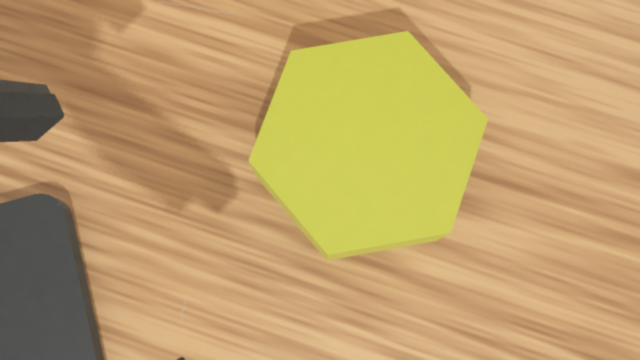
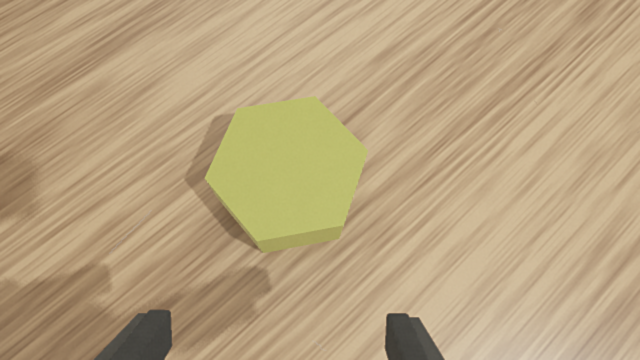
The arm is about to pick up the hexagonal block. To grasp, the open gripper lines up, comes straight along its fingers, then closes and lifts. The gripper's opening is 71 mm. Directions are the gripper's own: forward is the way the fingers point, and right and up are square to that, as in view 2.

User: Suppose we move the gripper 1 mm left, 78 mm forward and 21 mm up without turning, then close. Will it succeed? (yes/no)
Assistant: no
